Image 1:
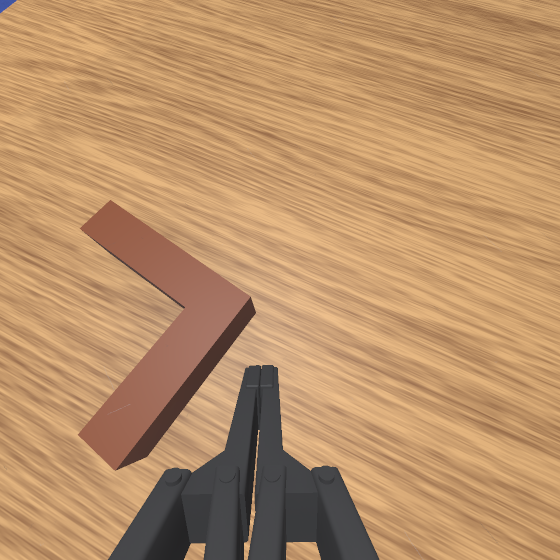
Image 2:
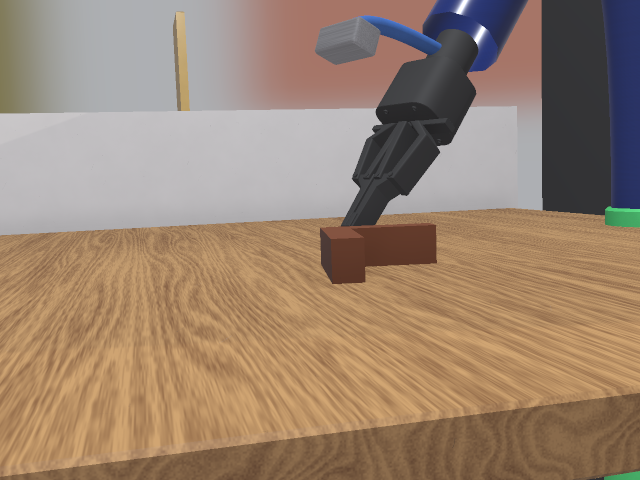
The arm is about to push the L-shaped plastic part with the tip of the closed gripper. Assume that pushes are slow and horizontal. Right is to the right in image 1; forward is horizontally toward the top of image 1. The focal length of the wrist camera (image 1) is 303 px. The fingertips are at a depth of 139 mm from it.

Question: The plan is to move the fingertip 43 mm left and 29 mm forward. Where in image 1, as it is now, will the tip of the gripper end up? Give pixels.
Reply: (176, 324)

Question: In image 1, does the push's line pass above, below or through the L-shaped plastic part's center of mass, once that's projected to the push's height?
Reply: Through it

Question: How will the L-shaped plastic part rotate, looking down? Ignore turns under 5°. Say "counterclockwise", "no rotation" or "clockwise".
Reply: no rotation

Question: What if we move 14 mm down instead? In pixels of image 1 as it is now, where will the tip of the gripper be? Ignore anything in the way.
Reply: (264, 387)
